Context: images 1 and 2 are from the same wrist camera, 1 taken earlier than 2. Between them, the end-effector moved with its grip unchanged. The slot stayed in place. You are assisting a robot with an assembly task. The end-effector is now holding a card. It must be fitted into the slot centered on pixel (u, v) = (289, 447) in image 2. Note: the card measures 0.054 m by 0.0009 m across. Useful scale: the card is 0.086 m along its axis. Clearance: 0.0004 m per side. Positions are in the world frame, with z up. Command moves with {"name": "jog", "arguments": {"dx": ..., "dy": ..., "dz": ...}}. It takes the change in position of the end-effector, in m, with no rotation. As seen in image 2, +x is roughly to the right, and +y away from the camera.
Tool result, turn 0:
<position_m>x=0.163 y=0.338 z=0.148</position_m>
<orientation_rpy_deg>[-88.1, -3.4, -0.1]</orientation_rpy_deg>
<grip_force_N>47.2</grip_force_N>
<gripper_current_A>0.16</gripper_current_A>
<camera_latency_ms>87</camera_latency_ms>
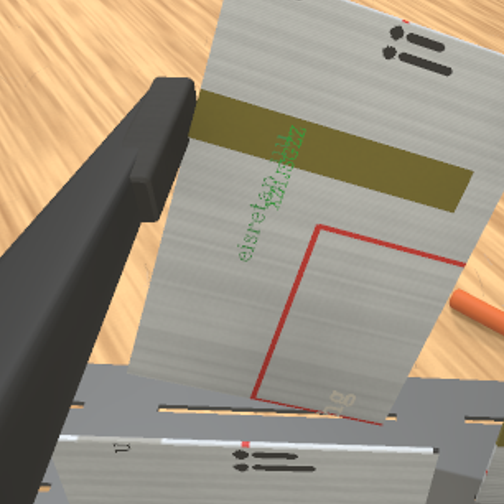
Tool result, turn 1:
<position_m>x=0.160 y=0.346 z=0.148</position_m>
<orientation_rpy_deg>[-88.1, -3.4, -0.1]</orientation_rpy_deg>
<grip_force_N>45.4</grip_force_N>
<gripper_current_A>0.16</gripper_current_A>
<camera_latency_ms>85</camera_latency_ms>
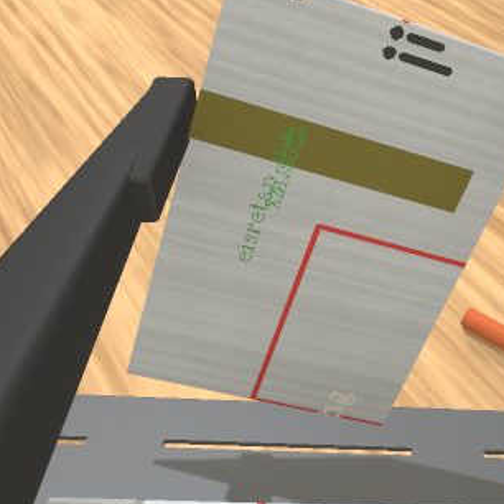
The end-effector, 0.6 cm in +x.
{"name": "jog", "arguments": {"dx": 0.006, "dy": 0.000, "dz": 0.000}}

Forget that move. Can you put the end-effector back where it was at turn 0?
{"name": "jog", "arguments": {"dx": 0.003, "dy": -0.008, "dz": 0.000}}

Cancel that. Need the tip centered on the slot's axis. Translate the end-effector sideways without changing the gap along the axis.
{"name": "jog", "arguments": {"dx": 0.006, "dy": -0.001, "dz": 0.000}}
